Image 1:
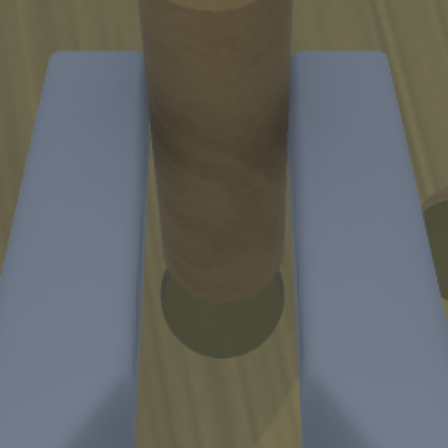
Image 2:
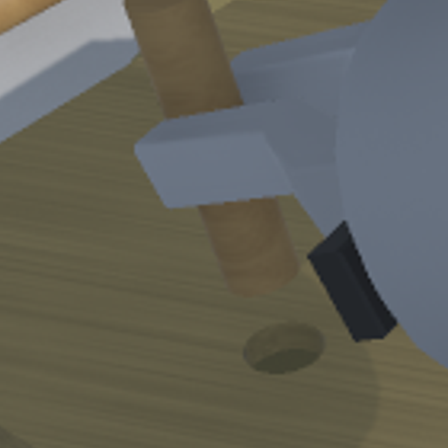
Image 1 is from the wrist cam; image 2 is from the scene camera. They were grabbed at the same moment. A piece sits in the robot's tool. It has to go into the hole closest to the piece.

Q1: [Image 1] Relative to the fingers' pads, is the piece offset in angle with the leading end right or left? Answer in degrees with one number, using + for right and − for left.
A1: 0.9

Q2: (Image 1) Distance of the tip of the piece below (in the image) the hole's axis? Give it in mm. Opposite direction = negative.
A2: -1.4

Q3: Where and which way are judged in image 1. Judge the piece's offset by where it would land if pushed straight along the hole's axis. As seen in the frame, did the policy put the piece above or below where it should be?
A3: Above

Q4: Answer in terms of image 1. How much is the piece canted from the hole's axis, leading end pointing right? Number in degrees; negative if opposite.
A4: 0.9

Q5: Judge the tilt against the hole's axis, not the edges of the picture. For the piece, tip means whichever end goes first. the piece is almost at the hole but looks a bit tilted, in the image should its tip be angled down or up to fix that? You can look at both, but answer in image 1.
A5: its tip should be angled up.
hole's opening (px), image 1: (222, 294)
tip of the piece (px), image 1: (223, 243)
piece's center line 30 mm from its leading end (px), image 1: (217, 71)
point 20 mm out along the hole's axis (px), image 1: (222, 238)
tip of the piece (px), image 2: (263, 274)
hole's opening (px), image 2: (284, 347)
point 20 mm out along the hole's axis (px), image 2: (263, 236)
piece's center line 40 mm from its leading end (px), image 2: (177, 34)
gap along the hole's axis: 12.7 mm
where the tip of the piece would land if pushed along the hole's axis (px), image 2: (276, 344)
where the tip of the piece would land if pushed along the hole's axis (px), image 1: (223, 278)

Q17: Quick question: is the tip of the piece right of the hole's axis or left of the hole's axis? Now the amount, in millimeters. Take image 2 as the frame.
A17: left, 1.0 mm

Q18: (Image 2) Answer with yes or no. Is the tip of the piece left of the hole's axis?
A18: yes
